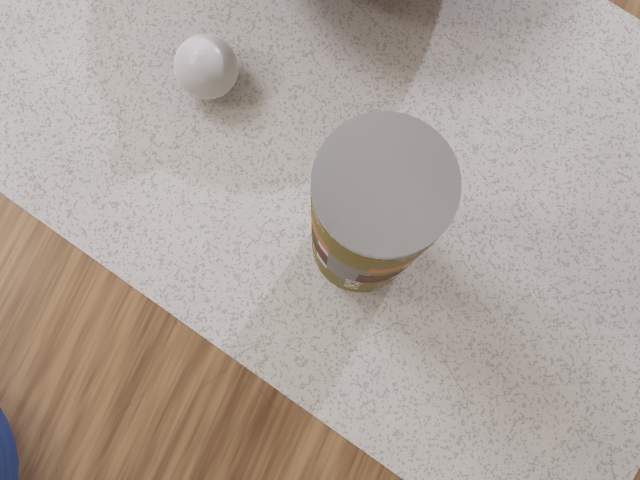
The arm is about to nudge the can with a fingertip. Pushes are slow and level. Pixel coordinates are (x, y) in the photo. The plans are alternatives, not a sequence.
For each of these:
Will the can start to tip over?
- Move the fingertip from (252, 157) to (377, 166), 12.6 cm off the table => Yes
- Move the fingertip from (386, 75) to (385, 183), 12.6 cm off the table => Yes
